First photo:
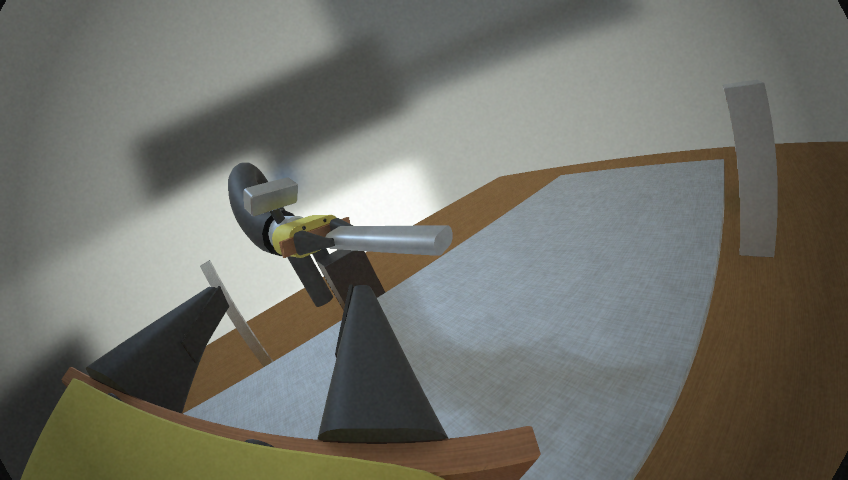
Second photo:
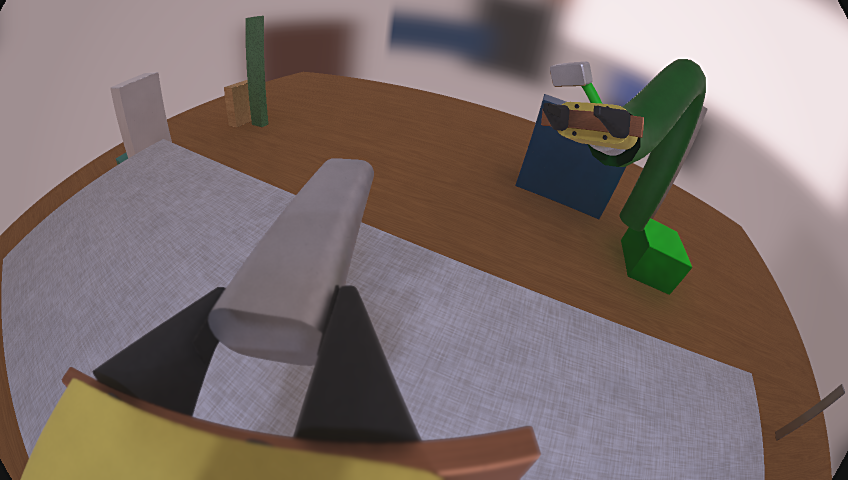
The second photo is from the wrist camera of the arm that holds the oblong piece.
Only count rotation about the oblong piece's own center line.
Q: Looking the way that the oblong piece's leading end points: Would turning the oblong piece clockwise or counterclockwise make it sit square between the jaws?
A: Counterclockwise
